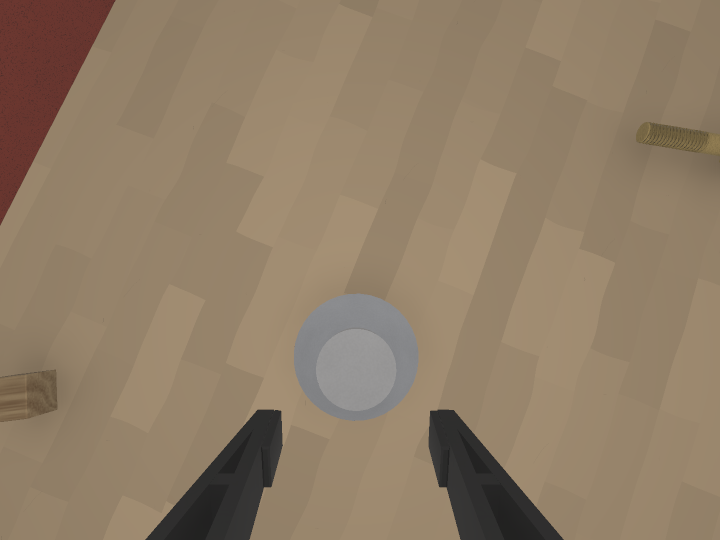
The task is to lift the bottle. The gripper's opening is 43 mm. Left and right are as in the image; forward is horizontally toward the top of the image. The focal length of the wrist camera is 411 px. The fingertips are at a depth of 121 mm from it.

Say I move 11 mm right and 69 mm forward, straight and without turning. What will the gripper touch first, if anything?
Nothing

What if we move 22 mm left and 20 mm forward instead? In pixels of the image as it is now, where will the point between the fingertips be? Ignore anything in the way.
[283, 359]

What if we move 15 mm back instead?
[355, 480]

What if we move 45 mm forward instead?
[355, 275]

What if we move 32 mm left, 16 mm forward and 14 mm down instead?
[259, 366]

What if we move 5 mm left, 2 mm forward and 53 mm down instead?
[343, 390]

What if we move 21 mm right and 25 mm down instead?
[416, 409]

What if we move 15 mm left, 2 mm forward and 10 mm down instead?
[308, 413]
